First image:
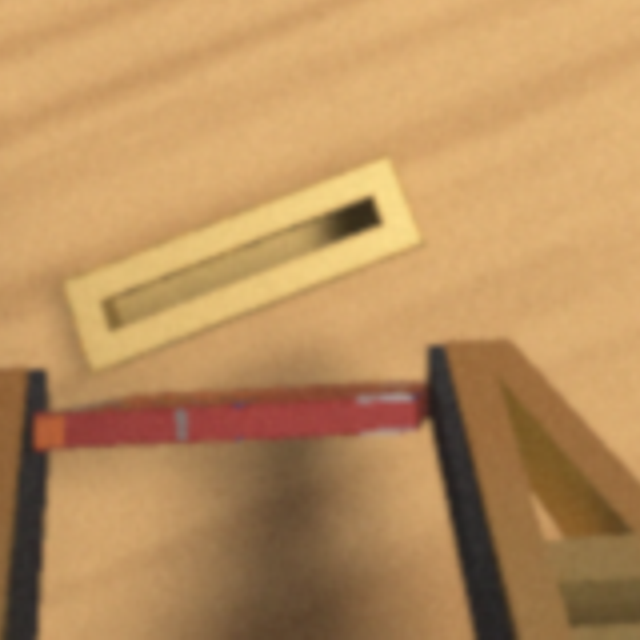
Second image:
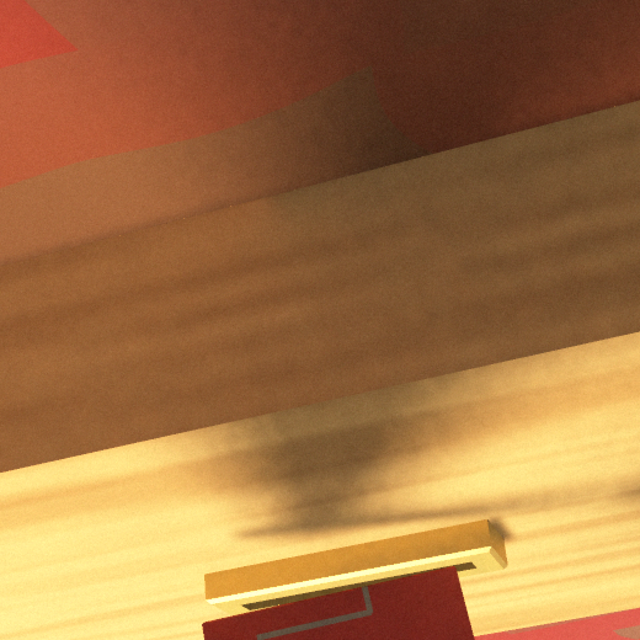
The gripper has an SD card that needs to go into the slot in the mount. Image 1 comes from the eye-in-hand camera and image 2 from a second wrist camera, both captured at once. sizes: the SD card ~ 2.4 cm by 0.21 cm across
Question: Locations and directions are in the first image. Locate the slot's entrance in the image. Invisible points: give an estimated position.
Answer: (242, 262)

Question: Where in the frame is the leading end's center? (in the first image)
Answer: (284, 400)

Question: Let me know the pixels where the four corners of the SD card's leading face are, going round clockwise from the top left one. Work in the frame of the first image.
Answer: (136, 393), (434, 378), (437, 407), (137, 422)

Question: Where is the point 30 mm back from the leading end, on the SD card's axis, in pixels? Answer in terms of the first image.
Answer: (226, 421)

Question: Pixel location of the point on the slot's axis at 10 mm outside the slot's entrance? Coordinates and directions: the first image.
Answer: (239, 260)

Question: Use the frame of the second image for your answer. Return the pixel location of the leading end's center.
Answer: (329, 596)

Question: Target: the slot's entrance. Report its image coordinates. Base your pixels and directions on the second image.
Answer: (357, 586)

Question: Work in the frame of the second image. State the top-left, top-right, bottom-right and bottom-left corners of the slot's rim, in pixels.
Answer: (240, 605), (471, 561), (477, 568), (250, 610)

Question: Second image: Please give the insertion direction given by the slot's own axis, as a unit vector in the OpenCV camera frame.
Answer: [-0.10, -0.88, 0.45]

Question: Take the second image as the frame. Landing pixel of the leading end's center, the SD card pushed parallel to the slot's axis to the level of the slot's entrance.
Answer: (326, 560)

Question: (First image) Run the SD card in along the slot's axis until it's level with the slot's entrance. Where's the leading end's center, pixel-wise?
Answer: (285, 397)

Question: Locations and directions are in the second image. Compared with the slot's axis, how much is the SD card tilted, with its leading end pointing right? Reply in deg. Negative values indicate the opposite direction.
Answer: -7

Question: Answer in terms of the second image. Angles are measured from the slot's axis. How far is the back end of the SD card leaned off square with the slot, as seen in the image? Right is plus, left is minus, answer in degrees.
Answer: 7°

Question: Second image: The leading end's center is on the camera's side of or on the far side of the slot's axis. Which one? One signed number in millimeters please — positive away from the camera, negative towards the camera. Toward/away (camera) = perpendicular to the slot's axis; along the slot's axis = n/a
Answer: -10.6

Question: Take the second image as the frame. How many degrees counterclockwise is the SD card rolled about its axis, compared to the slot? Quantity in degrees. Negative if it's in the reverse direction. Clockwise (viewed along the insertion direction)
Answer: -17

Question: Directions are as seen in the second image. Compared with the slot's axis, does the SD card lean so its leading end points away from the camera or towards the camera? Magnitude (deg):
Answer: towards, 1°
